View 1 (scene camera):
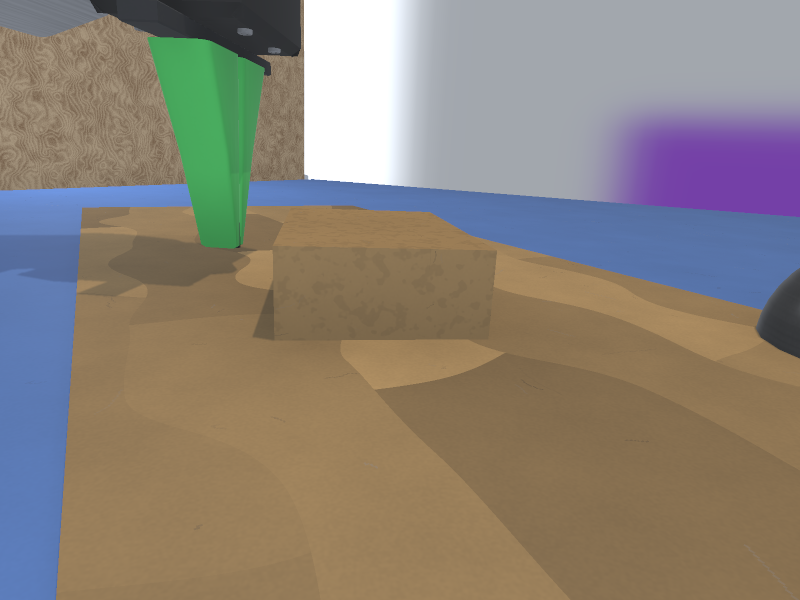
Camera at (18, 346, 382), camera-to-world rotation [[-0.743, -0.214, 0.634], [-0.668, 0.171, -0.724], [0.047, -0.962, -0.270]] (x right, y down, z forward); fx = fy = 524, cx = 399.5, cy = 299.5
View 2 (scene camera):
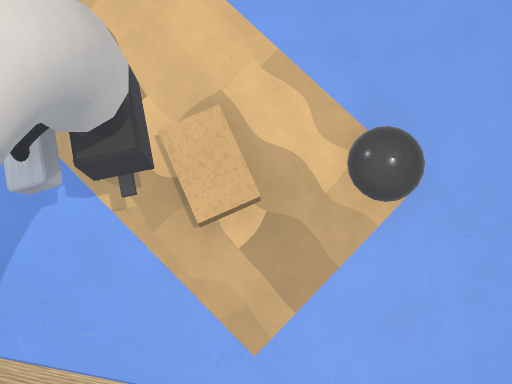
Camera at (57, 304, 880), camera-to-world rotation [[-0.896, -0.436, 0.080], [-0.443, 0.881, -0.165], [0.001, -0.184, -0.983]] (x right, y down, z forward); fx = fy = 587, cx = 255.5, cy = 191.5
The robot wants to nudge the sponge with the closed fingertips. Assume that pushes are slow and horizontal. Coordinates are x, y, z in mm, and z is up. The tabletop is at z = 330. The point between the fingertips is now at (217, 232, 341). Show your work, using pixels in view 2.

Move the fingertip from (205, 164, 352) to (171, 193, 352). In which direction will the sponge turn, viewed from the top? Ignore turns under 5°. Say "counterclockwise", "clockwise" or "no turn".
Center of mass: (209, 166)
Path: (181, 95) to (198, 137)
The line of the push goes through the center of mass.
That leaves almost no lever to turn it.
Answer: no turn
